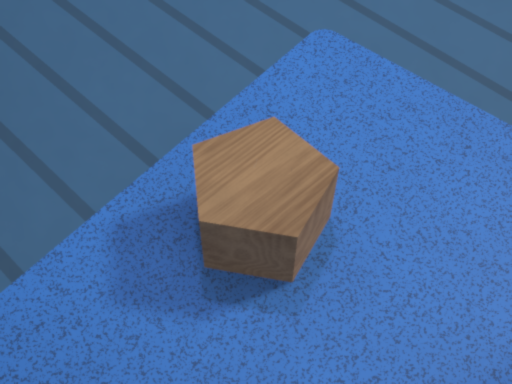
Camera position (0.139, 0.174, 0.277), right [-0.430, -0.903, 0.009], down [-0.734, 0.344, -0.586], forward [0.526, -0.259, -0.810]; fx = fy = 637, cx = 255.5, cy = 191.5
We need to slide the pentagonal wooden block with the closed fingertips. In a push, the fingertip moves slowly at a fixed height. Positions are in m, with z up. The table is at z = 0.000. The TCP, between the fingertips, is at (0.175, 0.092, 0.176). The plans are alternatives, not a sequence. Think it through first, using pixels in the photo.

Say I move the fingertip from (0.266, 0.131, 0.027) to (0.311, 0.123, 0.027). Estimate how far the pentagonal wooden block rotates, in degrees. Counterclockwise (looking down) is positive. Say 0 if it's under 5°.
Center of mass: (259, 200)
Path: (215, 278) to (192, 196)
Looking along the push, its line passes 0.032 m left of the center of mass.
Pushing on the left turns it clockwise.
Answer: -34

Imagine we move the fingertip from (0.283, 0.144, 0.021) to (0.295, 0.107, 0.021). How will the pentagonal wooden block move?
Center of mass: (259, 200)
Path: (174, 266) to (237, 217)
The line of the push goes through the center of mass.
That leaves almost no lever to turn it.
Answer: It slides along with almost no turn.

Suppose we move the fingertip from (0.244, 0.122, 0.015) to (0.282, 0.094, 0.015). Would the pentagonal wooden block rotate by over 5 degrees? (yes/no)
Center of mass: (259, 200)
Path: (255, 323) to (273, 235)
Looking along the push, its line passes 0.009 m right of the center of mass.
Pushing on the right turns it counterclockwise.
Answer: yes
